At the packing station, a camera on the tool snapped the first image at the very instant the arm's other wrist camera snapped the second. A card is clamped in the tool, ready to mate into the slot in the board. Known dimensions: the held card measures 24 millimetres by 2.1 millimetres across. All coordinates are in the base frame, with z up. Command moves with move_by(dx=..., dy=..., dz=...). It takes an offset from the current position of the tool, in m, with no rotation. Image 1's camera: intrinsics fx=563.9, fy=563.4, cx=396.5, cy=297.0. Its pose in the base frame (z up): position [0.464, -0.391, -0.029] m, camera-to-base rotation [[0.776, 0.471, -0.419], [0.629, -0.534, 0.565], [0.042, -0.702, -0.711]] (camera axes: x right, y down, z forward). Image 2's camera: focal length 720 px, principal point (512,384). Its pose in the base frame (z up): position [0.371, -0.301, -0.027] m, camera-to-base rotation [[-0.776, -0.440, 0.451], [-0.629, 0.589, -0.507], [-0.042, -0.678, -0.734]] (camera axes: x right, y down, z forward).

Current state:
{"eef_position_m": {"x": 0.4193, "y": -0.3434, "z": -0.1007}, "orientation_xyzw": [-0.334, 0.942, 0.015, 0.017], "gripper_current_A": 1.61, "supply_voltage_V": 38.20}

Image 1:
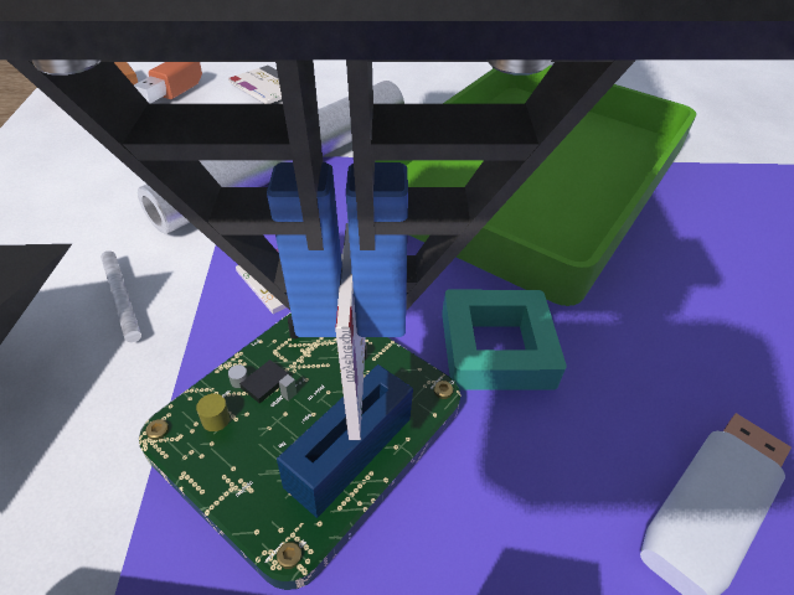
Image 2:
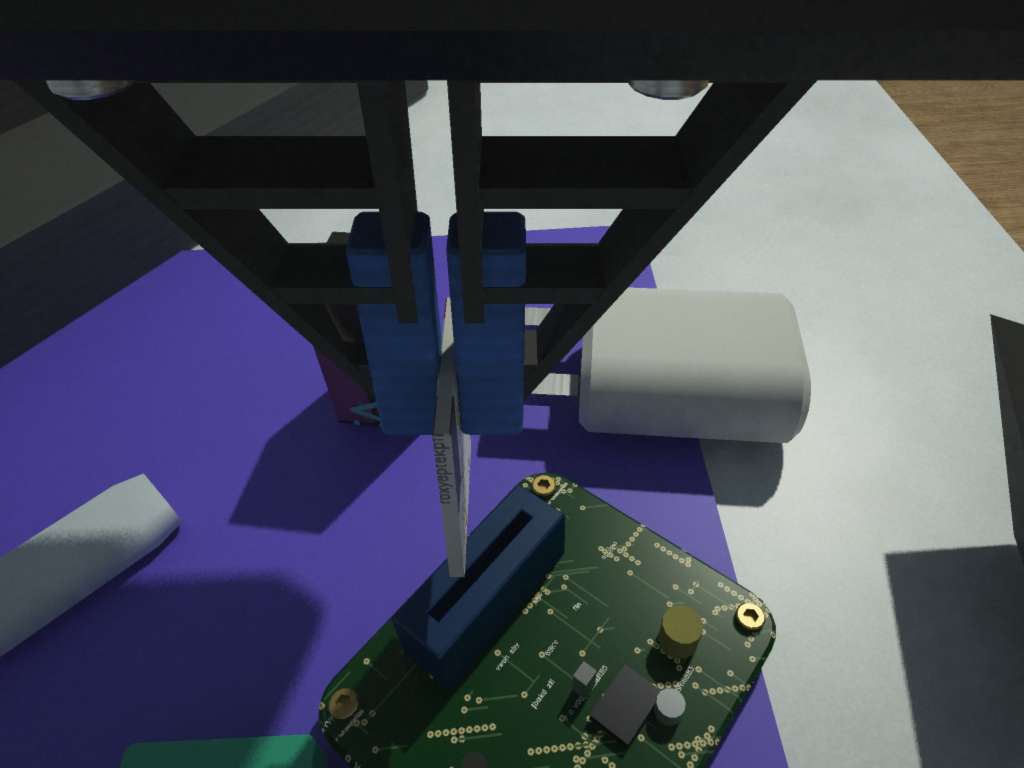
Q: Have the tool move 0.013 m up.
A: move_by(dx=0.0000, dy=0.0000, dz=0.0130)
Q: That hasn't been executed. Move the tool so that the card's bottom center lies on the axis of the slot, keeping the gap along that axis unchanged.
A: move_by(dx=-0.0026, dy=-0.0002, dz=0.0000)
